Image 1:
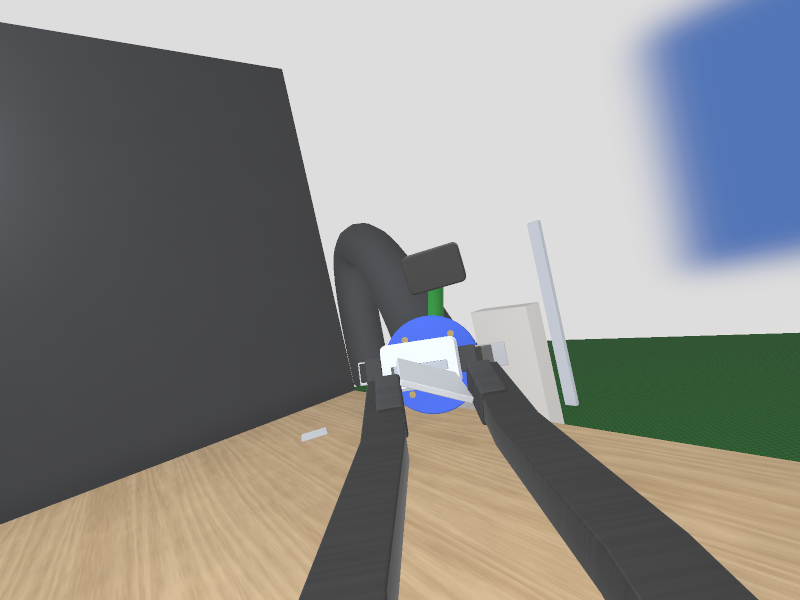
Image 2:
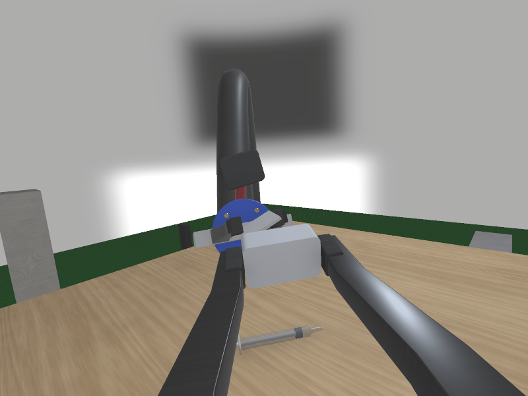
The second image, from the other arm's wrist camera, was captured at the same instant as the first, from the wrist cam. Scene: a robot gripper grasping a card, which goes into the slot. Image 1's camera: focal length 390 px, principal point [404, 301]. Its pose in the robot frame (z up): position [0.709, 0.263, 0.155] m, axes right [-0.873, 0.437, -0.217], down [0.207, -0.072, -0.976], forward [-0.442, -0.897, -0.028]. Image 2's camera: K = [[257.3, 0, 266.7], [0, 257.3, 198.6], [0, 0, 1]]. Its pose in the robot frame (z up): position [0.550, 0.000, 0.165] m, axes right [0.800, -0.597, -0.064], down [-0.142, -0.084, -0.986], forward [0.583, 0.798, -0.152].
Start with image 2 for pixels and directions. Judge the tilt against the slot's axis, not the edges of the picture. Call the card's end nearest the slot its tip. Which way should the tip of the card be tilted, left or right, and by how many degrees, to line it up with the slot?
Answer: Left, 8 degrees
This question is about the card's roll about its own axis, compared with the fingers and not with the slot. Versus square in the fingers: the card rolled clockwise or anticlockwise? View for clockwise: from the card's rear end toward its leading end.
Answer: clockwise
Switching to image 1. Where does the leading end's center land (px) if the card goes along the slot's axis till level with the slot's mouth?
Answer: [427, 367]
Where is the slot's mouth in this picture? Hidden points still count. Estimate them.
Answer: [419, 368]
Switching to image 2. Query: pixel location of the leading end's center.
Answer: [265, 228]
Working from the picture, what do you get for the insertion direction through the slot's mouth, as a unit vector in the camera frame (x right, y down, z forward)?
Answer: [0.15, 0.33, -0.93]
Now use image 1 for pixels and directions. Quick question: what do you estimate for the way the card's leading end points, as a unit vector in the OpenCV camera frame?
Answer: [-0.06, -0.07, 1.00]
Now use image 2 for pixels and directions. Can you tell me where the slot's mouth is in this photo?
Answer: [278, 248]
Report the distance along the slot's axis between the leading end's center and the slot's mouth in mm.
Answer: 25.1 mm
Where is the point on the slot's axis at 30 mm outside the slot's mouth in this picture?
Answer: [269, 224]
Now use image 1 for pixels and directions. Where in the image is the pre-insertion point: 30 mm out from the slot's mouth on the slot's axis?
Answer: [416, 368]
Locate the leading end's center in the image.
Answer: [425, 367]
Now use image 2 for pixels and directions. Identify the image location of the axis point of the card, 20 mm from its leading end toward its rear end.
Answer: [259, 223]
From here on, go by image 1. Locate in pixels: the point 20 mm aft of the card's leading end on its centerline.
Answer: [432, 381]
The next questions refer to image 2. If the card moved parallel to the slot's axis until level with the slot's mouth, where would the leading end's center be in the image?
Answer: [272, 249]
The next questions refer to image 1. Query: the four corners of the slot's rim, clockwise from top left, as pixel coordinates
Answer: [390, 367], [447, 359], [448, 368], [392, 377]
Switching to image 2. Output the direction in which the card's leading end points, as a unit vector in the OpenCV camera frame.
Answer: [0.22, 0.08, -0.97]
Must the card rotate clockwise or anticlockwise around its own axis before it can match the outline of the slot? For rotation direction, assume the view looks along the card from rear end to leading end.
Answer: anticlockwise
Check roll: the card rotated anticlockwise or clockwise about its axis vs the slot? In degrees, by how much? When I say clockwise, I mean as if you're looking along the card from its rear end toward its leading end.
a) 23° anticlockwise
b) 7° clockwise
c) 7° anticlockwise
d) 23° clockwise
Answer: d
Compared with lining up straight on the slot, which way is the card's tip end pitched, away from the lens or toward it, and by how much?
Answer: Toward the lens, 13°
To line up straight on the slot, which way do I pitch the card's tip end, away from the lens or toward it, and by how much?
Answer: Away from the lens, 13°
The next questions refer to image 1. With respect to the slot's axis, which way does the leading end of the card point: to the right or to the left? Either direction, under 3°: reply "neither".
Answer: left
